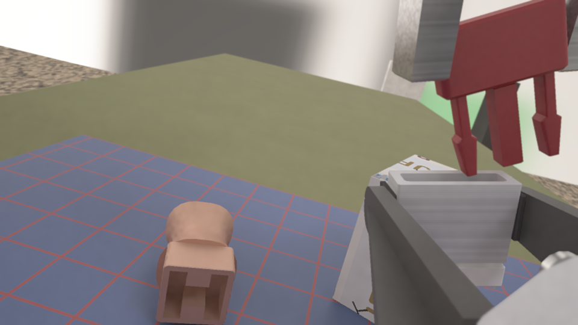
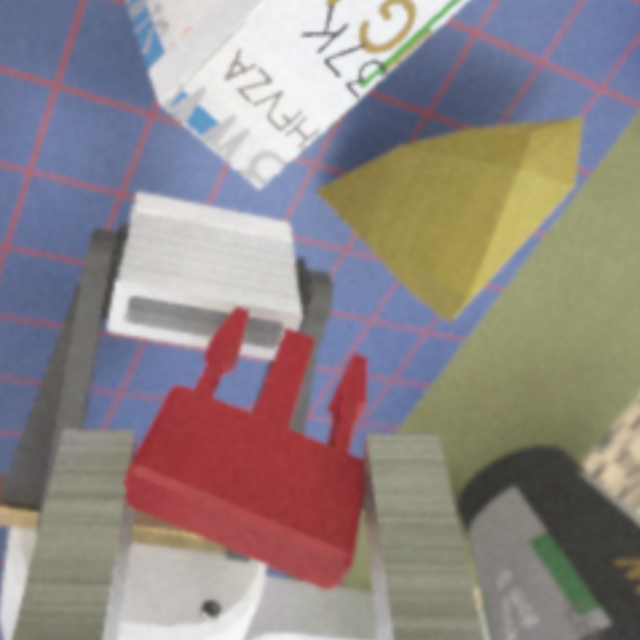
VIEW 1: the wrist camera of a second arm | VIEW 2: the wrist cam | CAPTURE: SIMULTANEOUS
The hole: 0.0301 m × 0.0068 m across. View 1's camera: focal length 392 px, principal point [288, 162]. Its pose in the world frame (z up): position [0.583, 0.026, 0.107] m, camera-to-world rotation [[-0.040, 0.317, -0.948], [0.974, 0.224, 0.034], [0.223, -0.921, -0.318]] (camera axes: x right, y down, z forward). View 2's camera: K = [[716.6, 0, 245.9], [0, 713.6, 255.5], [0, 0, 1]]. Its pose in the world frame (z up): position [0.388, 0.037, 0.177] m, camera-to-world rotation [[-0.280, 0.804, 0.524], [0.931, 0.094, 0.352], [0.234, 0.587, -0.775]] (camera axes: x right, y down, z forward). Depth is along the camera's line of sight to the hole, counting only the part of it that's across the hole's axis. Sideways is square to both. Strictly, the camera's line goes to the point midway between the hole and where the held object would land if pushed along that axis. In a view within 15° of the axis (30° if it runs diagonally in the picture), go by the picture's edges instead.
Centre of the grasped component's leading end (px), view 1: [508, 162]
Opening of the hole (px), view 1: [452, 177]
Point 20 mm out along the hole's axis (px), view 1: [461, 110]
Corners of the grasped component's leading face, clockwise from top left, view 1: [459, 169], [547, 147], [560, 154], [467, 177]
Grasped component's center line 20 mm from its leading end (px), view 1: [501, 98]
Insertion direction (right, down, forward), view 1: [0.00, 0.95, 0.32]
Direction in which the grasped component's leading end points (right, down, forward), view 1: [0.28, 0.90, 0.33]
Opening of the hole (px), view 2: [204, 323]
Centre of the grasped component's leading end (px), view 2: [296, 343]
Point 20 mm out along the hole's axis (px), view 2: [201, 398]
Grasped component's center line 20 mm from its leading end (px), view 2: [271, 415]
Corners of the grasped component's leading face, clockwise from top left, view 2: [235, 305], [368, 358], [356, 380], [227, 328]
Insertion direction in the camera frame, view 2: [-0.02, -0.55, 0.83]
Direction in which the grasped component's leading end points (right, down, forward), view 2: [0.26, -0.50, 0.83]
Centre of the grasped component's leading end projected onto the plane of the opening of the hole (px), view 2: [294, 329]
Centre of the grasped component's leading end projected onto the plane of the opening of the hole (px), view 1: [505, 174]
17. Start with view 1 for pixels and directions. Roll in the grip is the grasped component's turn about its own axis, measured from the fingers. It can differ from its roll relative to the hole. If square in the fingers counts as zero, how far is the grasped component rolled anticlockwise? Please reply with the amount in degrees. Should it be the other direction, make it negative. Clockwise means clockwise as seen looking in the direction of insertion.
-16
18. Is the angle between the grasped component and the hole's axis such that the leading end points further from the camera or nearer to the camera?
Further
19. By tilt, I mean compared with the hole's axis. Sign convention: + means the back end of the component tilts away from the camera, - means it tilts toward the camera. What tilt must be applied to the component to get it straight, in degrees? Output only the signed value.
+9
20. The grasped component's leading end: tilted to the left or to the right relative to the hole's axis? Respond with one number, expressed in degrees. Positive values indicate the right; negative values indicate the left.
14
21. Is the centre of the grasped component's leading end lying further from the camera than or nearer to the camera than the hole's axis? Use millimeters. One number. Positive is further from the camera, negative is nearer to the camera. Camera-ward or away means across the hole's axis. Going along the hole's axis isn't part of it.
9.9
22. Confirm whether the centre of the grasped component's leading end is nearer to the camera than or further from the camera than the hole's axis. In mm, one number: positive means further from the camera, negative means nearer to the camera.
9.9
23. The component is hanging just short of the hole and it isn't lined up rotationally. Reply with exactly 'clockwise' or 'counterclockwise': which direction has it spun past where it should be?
clockwise
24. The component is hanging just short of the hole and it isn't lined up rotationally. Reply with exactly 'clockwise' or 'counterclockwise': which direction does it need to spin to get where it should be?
counterclockwise
